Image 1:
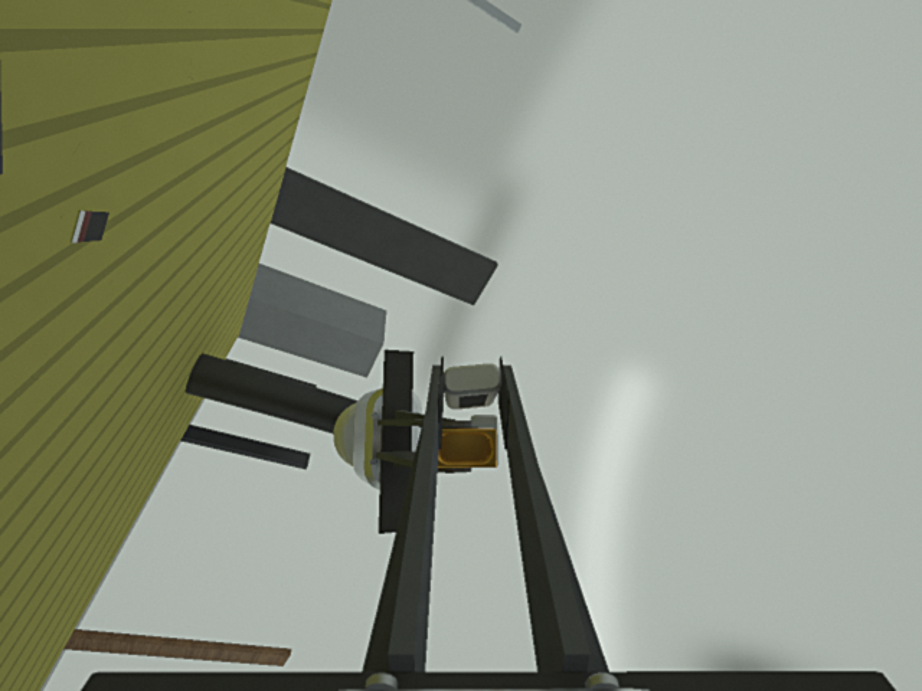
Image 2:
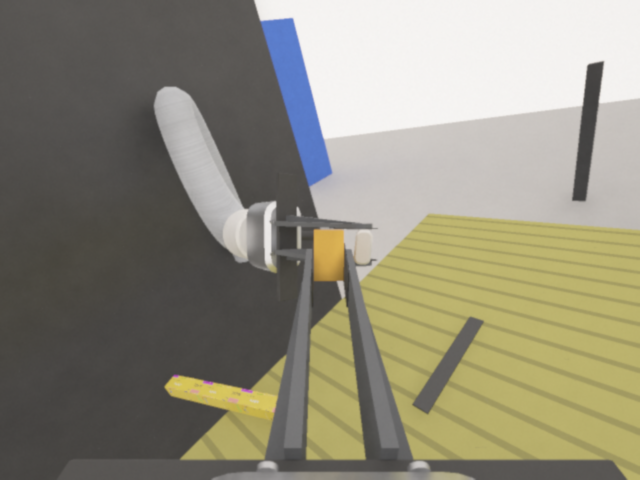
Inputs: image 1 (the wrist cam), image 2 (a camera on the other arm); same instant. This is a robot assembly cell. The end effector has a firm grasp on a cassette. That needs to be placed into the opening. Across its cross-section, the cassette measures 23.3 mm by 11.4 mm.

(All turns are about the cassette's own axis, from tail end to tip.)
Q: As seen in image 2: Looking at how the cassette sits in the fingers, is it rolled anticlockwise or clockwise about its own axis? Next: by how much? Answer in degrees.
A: Clockwise, 5.5 deg
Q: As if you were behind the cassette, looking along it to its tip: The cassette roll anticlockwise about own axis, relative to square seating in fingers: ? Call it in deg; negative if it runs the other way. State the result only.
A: 5.5
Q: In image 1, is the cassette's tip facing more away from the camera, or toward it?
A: Away
